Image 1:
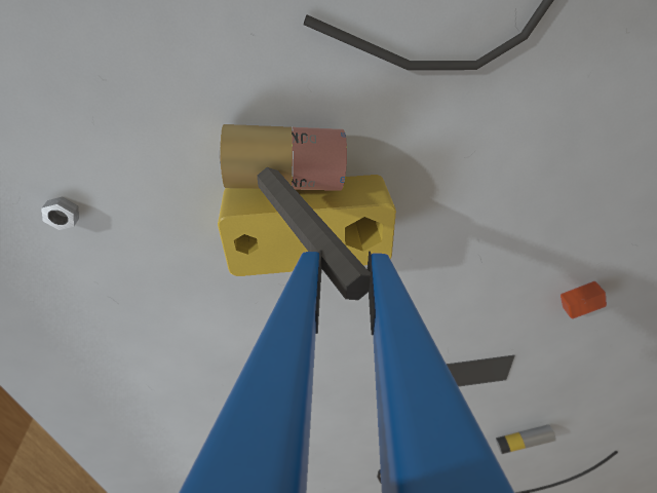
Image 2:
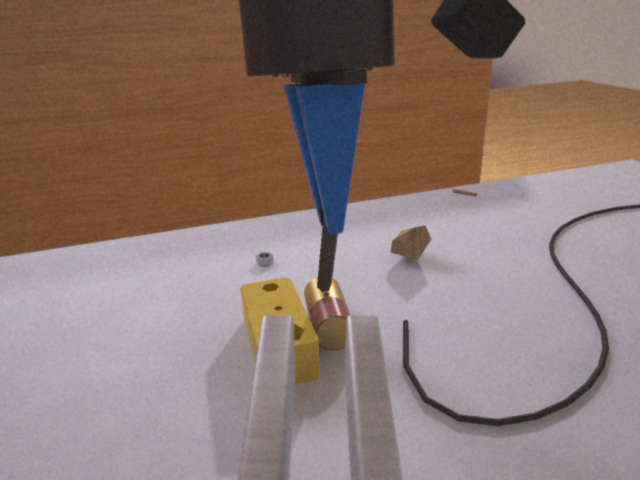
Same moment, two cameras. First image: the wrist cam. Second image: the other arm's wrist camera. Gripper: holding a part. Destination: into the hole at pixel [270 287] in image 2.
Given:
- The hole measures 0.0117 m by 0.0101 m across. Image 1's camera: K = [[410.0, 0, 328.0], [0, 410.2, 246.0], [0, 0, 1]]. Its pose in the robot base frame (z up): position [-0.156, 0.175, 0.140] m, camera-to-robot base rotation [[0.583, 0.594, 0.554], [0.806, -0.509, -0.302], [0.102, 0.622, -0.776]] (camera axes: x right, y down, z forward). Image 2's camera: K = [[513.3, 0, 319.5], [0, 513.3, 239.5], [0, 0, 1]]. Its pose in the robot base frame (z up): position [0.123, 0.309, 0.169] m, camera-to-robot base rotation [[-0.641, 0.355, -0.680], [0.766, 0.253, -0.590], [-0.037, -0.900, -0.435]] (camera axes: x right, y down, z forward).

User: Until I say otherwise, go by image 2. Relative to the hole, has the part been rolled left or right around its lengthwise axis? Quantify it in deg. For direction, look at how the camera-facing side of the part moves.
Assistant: 2 degrees left
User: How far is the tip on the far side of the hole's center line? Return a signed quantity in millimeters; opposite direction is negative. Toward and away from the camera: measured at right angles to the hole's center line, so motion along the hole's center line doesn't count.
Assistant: -7
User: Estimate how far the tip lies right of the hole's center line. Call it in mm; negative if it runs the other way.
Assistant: 35
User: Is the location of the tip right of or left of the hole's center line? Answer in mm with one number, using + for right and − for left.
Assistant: 35
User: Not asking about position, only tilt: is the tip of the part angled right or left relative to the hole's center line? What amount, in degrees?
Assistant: 4 degrees left
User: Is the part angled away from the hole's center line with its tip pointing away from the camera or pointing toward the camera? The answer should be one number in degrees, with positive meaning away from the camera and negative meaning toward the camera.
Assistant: 22
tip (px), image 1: [267, 178]
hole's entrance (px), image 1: [246, 244]
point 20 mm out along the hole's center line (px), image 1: [243, 274]
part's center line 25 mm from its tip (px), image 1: [293, 209]
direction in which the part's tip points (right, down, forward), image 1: [-0.47, -0.55, 0.69]
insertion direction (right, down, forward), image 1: [-0.10, -0.62, 0.78]
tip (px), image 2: [324, 286]
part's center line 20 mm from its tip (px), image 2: [326, 266]
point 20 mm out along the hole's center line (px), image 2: [268, 260]
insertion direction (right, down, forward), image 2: [0.04, 0.90, 0.43]
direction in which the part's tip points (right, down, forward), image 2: [-0.06, 0.68, 0.73]
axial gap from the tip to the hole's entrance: 2 mm
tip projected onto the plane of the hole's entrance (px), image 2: [324, 288]
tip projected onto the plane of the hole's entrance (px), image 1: [267, 176]
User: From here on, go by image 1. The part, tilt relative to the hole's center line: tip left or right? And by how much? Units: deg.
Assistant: 22 degrees left
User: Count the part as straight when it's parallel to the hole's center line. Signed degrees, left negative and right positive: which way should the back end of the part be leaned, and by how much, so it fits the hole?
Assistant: -22°
